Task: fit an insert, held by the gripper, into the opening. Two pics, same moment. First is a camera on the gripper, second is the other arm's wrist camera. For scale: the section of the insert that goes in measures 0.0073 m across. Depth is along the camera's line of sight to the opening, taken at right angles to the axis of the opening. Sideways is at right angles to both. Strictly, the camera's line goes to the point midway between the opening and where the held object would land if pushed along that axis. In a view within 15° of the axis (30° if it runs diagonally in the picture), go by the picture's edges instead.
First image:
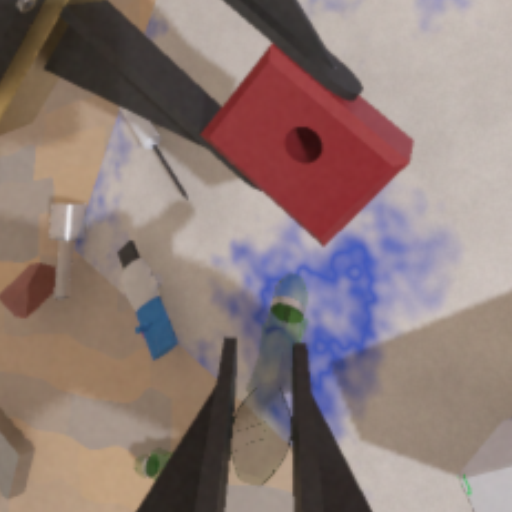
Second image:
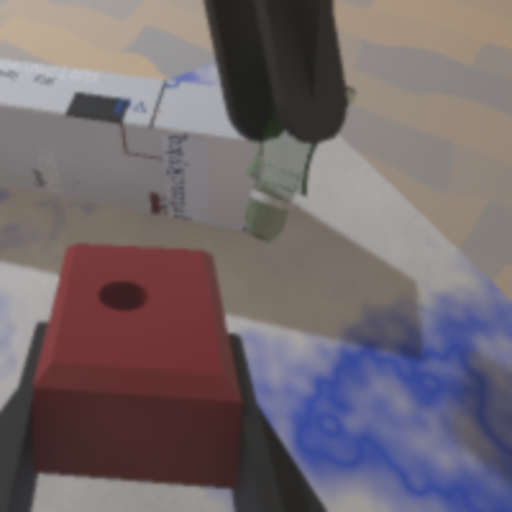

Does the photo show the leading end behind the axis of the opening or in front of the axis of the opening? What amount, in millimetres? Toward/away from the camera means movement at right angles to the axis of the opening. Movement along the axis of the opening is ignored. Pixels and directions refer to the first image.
28 mm behind

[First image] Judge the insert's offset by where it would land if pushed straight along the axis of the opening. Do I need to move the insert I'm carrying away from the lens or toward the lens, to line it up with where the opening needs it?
I need to move it toward the lens.

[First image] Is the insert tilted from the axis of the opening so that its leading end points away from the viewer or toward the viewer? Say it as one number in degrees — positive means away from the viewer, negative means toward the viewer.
-21.2

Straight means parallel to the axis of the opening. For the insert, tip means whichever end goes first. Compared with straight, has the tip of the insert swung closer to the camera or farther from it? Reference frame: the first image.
closer

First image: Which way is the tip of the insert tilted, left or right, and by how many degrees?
Left, 12.3 degrees

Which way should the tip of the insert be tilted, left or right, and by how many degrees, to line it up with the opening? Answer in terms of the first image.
Right, 12.3 degrees

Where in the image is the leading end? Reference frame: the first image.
(294, 278)

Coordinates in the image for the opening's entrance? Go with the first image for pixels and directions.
(303, 145)

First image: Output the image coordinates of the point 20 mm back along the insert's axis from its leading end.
(274, 370)

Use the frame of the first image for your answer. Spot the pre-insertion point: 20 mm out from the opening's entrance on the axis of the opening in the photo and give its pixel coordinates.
(276, 182)

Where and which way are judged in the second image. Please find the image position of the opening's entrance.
(123, 295)

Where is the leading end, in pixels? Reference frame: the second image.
(259, 237)

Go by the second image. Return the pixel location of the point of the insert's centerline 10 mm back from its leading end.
(275, 186)

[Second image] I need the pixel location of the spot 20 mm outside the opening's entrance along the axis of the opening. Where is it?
(125, 181)

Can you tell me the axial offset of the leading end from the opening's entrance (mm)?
2

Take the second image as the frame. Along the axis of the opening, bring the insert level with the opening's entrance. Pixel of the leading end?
(258, 247)

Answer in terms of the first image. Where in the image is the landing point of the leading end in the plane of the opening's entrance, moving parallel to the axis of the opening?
(296, 273)
